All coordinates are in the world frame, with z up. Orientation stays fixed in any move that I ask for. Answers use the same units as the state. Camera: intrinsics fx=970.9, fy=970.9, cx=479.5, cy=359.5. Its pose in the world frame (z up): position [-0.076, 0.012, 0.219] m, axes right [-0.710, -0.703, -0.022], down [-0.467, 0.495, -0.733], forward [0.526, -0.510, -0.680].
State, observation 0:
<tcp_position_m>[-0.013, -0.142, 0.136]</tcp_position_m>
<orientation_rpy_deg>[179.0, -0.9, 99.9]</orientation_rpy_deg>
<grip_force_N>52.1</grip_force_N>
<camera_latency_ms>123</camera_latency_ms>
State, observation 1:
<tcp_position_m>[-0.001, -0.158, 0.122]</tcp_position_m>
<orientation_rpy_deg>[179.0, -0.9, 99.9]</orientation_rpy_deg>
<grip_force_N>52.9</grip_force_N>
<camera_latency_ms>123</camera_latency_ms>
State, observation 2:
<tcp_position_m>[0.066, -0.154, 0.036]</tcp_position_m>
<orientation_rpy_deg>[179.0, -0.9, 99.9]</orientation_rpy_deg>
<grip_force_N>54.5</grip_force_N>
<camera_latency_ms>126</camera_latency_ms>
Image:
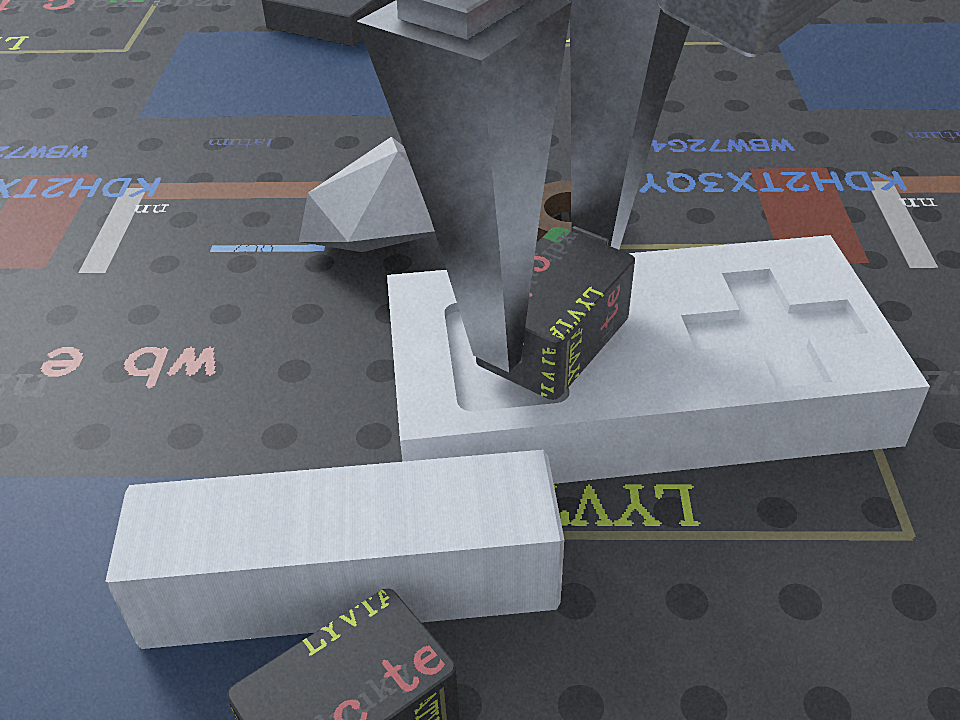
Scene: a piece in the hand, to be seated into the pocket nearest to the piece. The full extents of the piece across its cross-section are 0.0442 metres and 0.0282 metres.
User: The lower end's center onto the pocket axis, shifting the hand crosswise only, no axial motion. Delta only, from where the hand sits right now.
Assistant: [0.009, 0.012, 0.000]
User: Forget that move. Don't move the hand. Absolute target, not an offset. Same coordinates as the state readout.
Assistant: [0.066, -0.154, 0.036]
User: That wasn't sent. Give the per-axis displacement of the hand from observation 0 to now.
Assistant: [0.079, -0.012, -0.100]
